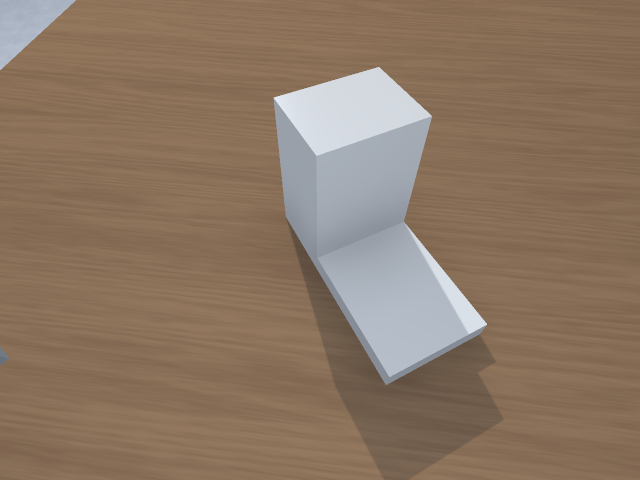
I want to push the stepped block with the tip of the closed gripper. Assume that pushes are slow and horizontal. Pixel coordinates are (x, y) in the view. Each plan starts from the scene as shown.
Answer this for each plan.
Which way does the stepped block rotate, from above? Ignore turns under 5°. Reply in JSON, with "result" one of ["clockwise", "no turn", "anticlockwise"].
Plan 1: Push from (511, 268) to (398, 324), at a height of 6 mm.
{"result": "clockwise"}
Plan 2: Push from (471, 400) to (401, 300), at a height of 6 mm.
{"result": "no turn"}
